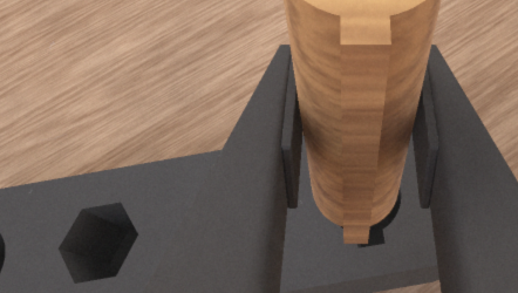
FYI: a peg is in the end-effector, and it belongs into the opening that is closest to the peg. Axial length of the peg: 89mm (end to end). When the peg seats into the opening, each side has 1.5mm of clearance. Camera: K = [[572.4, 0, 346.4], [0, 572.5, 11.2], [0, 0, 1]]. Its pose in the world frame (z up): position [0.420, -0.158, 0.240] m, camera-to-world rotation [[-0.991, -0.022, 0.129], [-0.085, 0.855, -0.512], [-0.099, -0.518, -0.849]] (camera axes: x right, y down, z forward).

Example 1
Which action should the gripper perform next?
Swing the peg's top 6° to the left and 4° toward the bottom of the picture, pivoting on its tip. Roll it 8° anticlockwise, as seen from its top. Move the peg 1.3 mm to the left and 8.9 mm toward the top of the picture. Then guide it straight in.

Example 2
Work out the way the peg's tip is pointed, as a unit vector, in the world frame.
[0.09, 0.08, -0.99]

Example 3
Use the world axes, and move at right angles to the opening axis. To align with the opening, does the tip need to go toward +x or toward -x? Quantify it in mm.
2.1 mm +x

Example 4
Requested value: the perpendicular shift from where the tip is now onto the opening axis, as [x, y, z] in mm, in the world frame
[2.1, -8.7, 0.0]

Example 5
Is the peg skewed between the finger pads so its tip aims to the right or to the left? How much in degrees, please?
0°

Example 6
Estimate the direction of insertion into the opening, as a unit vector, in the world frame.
[0.00, 0.00, -1.00]

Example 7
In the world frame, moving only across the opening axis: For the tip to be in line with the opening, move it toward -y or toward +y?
-y
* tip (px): [355, 183]
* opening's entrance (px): [363, 195]
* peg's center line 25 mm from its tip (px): [356, 145]
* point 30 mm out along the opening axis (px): [355, 169]
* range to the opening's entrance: 20.1 cm
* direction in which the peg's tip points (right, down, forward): [0.00, 0.58, 0.81]
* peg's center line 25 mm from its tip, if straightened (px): [345, 153]
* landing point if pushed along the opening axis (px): [368, 222]
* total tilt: 7°
